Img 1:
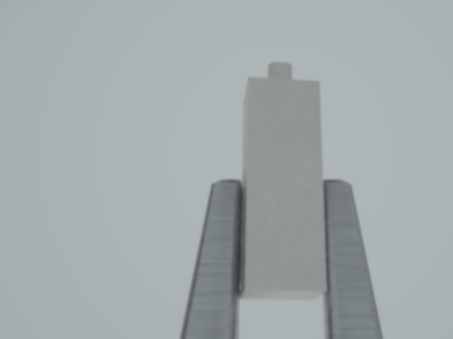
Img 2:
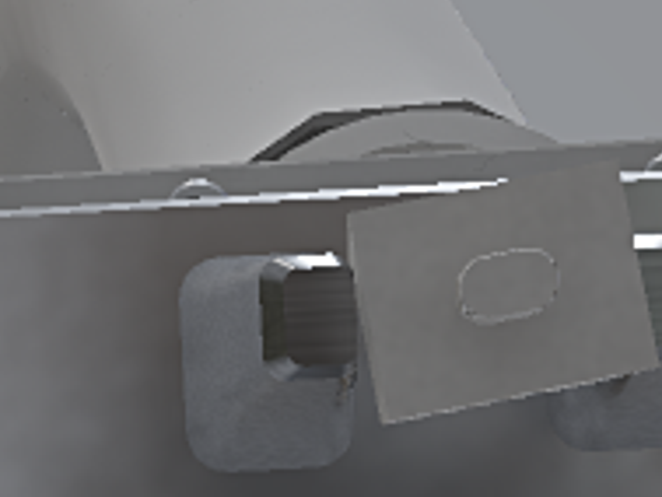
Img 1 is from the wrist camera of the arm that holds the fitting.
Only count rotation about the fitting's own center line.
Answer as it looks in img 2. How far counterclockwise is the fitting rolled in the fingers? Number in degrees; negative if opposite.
+8
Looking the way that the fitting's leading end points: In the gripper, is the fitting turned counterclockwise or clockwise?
clockwise
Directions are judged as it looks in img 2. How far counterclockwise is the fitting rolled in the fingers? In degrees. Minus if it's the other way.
+8
